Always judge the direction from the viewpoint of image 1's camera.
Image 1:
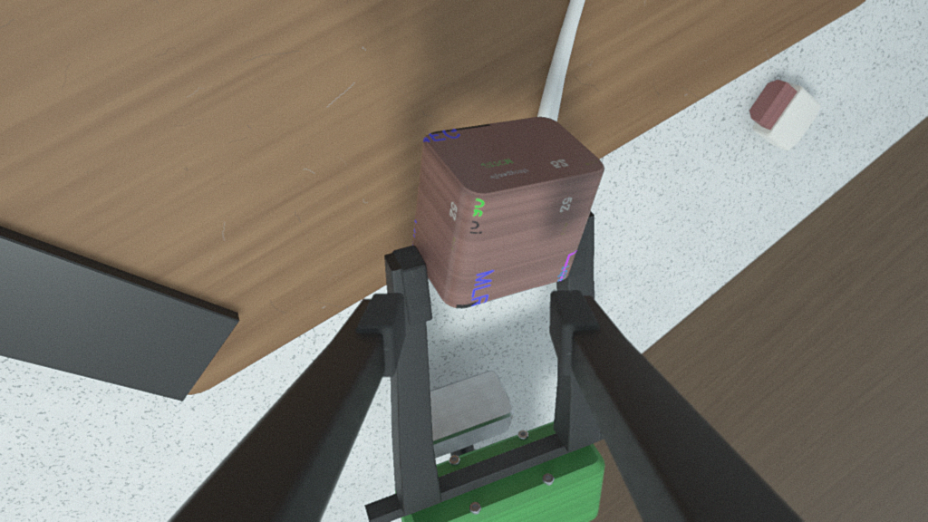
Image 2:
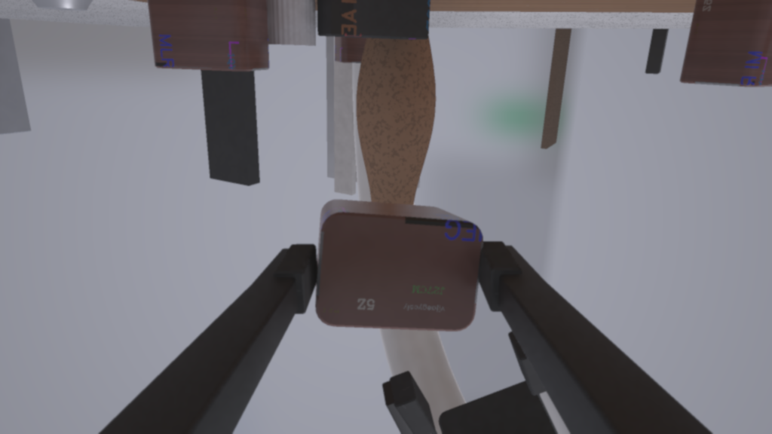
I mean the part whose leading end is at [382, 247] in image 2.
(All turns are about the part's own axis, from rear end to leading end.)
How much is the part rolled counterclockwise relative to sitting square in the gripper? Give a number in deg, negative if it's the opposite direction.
6
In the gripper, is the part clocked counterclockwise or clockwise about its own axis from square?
counterclockwise
